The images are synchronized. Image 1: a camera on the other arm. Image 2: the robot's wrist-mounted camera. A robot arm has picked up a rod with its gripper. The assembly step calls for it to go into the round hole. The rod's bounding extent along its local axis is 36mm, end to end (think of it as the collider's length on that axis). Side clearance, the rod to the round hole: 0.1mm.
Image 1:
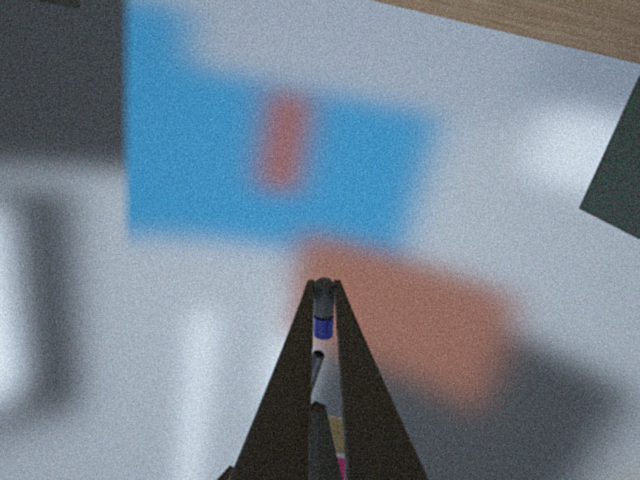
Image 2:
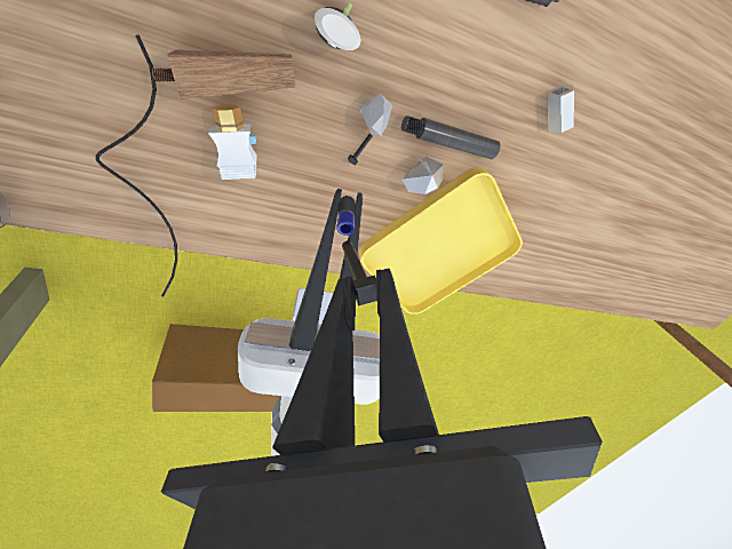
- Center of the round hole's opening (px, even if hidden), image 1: [323, 335]
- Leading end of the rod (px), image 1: [319, 353]
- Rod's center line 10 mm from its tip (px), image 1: [312, 372]
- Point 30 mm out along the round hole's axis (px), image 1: [322, 399]
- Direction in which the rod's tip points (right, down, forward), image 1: [0.26, -0.88, -0.39]
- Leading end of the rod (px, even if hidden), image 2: [346, 244]
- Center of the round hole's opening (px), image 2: [345, 229]
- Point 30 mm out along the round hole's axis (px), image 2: [342, 273]
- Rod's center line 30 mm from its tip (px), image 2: [364, 285]
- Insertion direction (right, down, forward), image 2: [-0.01, -0.68, 0.73]
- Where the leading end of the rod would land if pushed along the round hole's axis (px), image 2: [347, 237]
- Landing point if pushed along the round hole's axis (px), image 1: [319, 341]
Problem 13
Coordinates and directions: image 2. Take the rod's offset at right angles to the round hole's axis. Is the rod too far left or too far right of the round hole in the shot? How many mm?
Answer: Right, 1.0 mm
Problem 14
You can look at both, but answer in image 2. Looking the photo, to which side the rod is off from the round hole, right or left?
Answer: Right
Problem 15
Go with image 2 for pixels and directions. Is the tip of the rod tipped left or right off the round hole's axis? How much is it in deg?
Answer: Left, 15°
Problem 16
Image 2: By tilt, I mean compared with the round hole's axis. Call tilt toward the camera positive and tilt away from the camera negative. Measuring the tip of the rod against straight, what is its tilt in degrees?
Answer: -5°
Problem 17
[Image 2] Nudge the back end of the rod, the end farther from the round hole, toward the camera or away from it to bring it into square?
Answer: Away from it
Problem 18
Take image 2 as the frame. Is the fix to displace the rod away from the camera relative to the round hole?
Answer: No
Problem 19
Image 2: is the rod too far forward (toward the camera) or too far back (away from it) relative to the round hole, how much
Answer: too far back, 5.0 mm
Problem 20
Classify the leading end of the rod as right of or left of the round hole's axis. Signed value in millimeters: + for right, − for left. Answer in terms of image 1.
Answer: -1.5
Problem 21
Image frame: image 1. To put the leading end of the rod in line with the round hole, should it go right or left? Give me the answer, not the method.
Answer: Right
